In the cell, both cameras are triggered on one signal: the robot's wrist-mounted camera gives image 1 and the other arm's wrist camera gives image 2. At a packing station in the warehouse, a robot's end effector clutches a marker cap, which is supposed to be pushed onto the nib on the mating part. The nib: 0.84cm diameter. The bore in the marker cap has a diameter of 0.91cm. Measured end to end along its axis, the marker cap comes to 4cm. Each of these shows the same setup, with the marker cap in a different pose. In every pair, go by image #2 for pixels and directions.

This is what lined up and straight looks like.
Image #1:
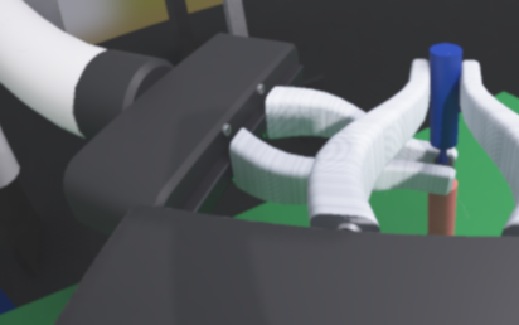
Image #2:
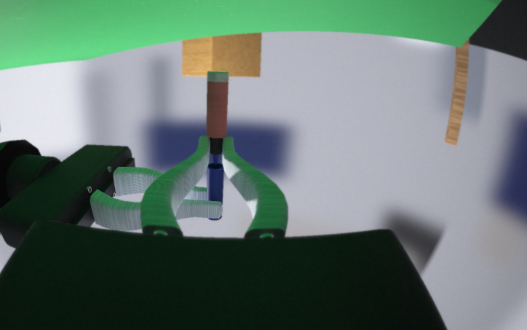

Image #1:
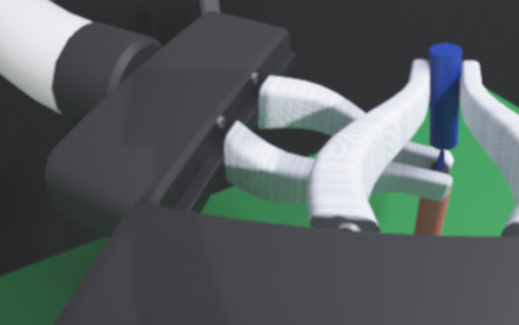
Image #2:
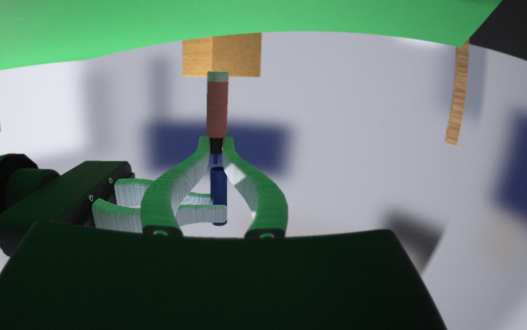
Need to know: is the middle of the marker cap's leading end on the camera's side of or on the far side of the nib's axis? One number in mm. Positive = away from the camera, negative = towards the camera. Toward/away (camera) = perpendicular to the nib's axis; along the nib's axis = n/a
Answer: 0
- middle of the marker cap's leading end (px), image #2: (218, 168)

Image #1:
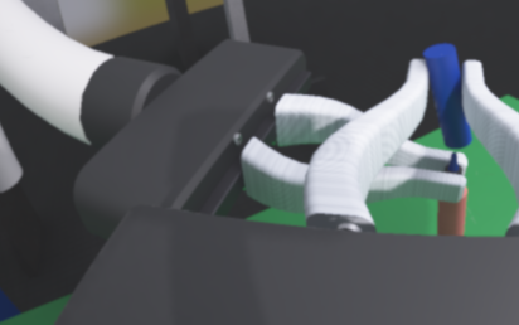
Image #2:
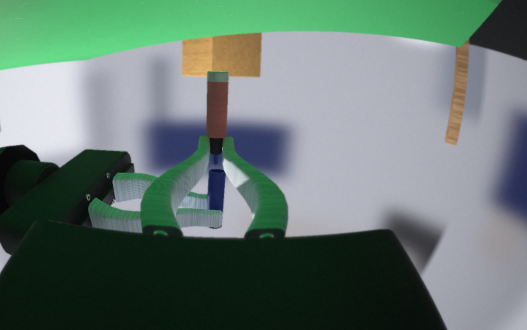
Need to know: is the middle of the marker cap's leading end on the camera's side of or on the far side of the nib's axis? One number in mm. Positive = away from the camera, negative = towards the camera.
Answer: 1
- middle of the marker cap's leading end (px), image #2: (217, 170)

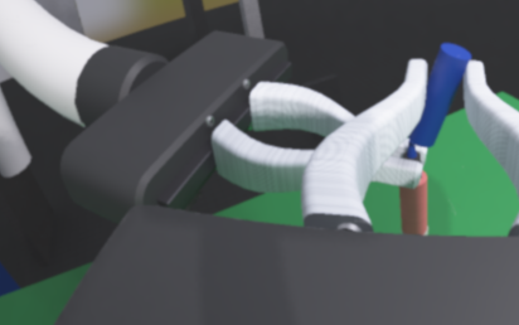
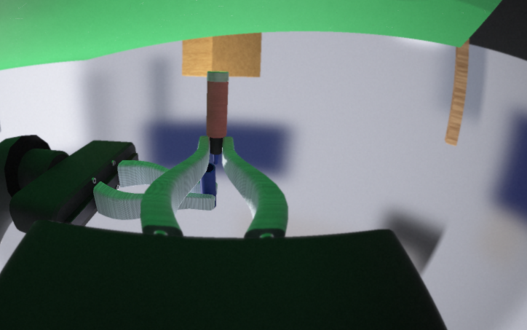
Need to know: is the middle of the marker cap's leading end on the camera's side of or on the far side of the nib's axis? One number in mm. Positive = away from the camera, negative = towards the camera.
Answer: 5
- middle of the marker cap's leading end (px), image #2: (207, 167)
